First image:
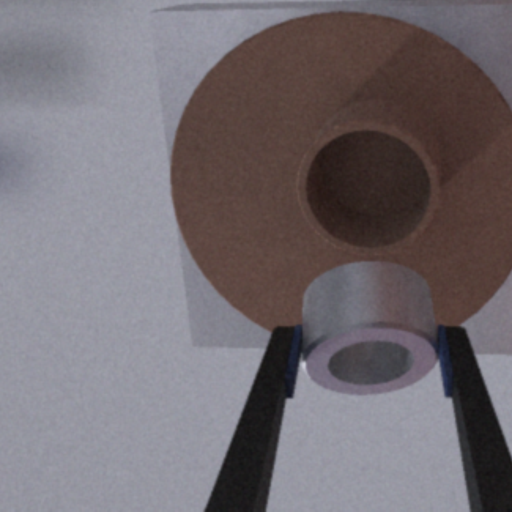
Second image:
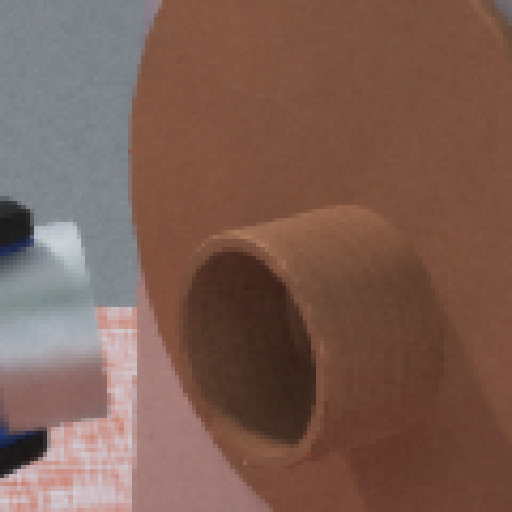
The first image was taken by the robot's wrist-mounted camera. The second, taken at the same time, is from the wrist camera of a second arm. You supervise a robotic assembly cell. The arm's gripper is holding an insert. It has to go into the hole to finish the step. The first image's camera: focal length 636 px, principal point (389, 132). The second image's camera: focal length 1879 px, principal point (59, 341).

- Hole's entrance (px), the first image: (368, 190)
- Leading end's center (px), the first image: (367, 300)
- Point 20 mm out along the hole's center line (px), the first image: (359, 219)
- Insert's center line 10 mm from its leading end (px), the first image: (369, 333)
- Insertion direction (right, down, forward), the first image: [0.08, -0.28, 0.96]
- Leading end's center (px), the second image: (89, 318)
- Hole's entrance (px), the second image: (247, 353)
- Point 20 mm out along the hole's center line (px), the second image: (149, 382)
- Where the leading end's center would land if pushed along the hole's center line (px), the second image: (155, 301)
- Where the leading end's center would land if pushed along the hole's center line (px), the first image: (372, 275)
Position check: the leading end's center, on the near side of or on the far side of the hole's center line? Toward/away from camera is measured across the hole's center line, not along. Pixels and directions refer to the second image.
Far side
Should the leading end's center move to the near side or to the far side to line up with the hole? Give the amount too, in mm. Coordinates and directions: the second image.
23.1 mm to the near side
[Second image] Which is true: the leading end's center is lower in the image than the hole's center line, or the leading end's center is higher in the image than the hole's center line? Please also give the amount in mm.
12.9 mm higher
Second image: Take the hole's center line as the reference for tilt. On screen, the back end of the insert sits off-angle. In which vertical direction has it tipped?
Up
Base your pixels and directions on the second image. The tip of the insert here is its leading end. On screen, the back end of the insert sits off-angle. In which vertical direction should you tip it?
Down
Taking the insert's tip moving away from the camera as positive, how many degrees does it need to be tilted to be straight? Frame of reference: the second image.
26°
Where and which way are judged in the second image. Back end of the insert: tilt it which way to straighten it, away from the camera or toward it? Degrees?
Toward the camera, 26°
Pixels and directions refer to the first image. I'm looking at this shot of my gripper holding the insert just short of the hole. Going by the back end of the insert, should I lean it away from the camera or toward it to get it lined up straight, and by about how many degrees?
Toward the camera, 23°
